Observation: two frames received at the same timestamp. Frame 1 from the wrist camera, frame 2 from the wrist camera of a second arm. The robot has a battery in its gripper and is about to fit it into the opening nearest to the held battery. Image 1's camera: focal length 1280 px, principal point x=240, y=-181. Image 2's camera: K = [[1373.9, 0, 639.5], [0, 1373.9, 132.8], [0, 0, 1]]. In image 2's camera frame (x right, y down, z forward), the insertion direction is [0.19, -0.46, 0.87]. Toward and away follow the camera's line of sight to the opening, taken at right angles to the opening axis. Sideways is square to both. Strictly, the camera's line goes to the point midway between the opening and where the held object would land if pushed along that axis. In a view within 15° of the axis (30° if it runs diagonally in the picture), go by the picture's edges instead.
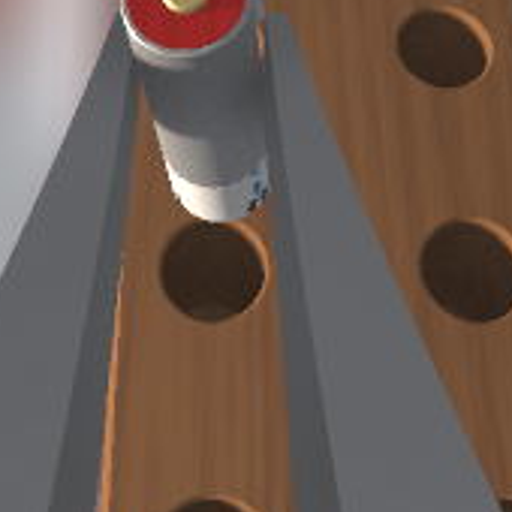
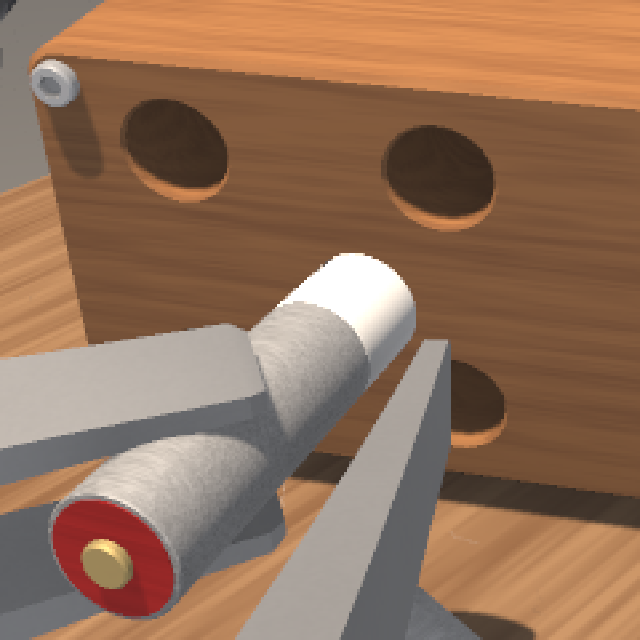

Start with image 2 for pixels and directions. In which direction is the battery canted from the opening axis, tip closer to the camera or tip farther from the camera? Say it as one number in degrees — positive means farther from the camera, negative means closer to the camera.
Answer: 1.7

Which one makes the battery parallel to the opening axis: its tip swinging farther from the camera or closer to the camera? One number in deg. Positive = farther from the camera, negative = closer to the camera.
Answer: -1.7

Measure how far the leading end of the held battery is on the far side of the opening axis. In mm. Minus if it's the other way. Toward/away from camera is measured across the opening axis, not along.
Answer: 0.5

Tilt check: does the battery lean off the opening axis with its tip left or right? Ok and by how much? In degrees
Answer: Right, 8.1°

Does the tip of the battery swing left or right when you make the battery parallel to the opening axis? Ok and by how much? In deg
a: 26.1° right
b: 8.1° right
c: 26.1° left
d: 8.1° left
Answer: d

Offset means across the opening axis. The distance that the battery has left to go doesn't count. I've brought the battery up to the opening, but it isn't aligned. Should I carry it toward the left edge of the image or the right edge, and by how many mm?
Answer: The left edge, 0.7 mm

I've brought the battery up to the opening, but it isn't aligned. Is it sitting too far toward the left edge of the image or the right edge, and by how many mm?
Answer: The right edge, 0.7 mm
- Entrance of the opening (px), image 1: x=213, y=267
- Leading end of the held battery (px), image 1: x=222, y=171
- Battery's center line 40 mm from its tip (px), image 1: x=195, y=38
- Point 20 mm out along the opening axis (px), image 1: x=215, y=208
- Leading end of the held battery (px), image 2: x=365, y=304
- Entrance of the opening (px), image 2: x=438, y=179
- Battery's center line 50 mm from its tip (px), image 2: x=112, y=559
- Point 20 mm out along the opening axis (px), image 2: x=390, y=254
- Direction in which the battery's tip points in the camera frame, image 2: [0.29, -0.36, 0.89]
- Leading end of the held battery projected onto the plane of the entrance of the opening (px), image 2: x=441, y=184
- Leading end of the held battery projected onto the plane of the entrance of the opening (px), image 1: x=218, y=265
